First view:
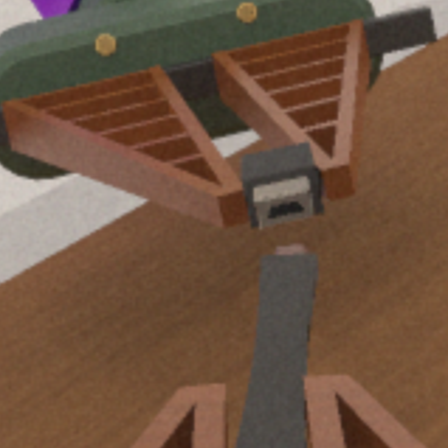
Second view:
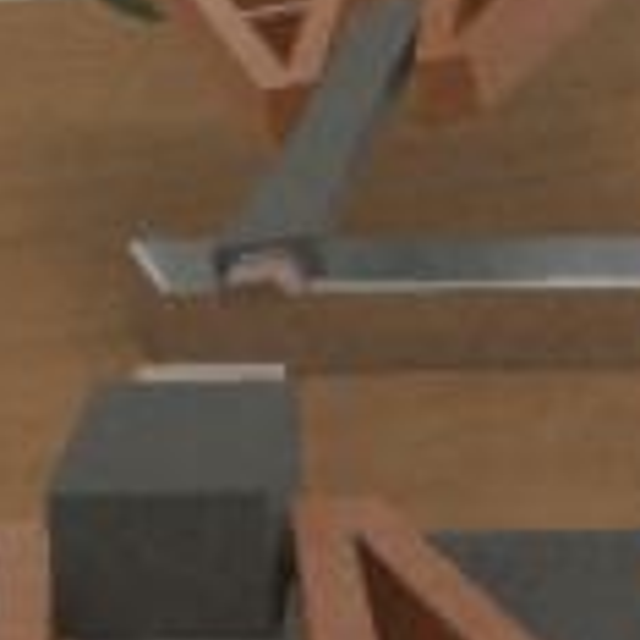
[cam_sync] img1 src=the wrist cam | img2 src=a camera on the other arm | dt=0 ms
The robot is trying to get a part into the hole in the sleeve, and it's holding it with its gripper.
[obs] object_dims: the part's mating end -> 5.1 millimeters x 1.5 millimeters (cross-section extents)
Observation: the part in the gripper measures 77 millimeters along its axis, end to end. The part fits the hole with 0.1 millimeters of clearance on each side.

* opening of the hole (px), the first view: (284,209)
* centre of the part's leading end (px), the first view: (290,251)
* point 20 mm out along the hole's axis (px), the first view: (290,248)
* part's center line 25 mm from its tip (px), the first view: (284,313)
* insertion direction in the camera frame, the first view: [-0.06, -0.06, 1.00]
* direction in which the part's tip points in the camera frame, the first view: [0.01, -0.06, 1.00]
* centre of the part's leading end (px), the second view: (251,292)
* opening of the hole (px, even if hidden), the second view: (215,402)
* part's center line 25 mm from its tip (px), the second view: (309,183)
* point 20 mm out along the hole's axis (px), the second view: (250,295)
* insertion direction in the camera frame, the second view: [-0.12, 0.08, -0.99]
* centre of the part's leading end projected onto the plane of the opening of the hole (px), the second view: (215,403)
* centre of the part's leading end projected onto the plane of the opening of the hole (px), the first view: (285,210)

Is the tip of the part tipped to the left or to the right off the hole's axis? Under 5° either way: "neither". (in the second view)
neither

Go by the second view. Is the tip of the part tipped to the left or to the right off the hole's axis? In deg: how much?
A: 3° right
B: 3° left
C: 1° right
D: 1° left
B

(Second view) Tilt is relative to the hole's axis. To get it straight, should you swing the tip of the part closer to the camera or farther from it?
closer

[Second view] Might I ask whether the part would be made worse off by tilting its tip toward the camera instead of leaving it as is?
No

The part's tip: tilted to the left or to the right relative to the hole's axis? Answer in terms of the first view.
right

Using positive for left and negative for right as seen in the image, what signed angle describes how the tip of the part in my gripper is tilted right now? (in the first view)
-4°

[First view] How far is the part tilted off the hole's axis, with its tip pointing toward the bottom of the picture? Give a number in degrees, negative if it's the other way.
0

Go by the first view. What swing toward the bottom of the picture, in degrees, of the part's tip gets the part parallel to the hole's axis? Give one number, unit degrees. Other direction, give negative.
0
